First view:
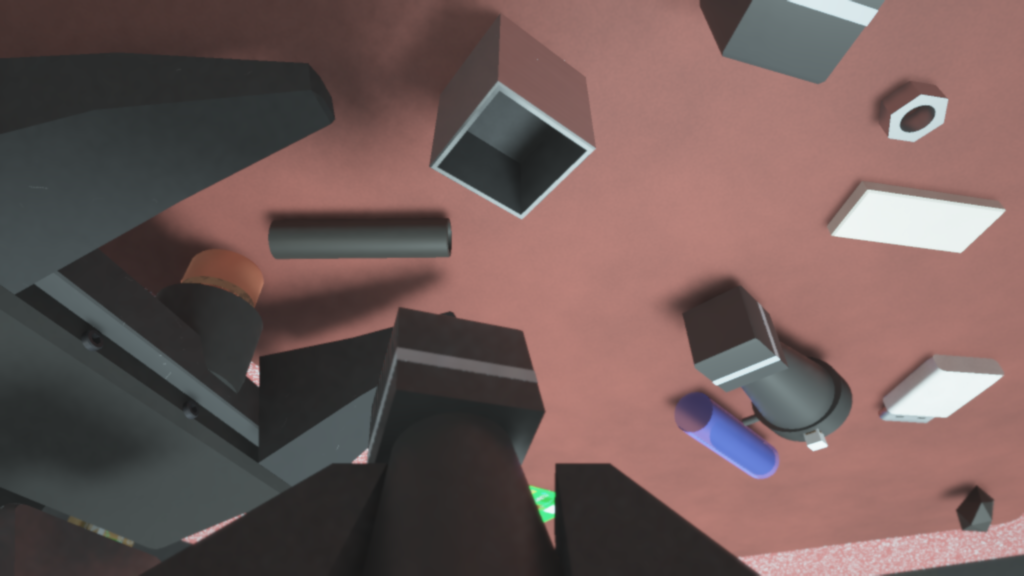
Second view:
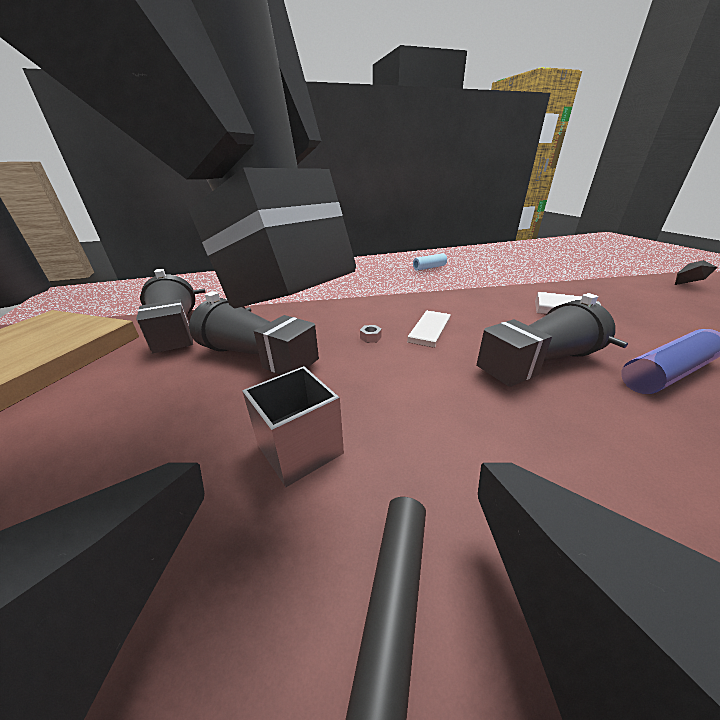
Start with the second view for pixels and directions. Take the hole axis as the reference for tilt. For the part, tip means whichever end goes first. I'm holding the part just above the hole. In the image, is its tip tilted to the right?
Yes
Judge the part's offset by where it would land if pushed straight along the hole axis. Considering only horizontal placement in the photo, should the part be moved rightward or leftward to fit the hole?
It should be moved leftward.
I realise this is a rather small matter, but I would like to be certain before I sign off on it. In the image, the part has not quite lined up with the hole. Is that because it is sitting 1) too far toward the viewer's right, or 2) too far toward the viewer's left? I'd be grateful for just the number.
1
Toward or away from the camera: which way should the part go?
Away from the camera
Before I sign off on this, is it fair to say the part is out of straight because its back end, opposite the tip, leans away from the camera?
Yes
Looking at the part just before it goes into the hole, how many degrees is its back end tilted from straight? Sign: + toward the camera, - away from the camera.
-17°
